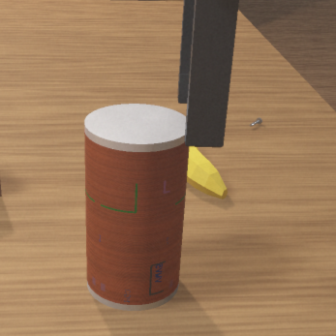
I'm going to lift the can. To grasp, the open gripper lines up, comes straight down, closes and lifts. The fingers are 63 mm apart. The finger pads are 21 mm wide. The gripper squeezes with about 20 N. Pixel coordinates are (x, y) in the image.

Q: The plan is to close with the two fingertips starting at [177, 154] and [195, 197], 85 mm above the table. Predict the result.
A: It slips out as the fingers close.
